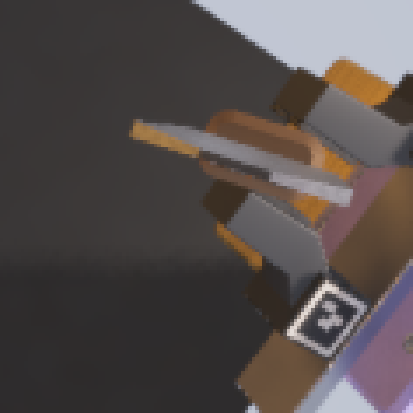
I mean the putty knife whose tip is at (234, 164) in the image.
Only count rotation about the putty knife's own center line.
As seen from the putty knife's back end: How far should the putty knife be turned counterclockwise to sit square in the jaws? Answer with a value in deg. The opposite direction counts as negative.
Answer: 18
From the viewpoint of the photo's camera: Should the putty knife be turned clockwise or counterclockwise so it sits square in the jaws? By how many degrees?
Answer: Clockwise, 18°
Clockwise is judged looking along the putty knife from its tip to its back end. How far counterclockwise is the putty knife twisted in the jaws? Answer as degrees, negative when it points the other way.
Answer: 18
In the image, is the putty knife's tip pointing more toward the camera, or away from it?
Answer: Toward
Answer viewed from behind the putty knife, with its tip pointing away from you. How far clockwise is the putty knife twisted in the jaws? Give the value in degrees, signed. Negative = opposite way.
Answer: 18
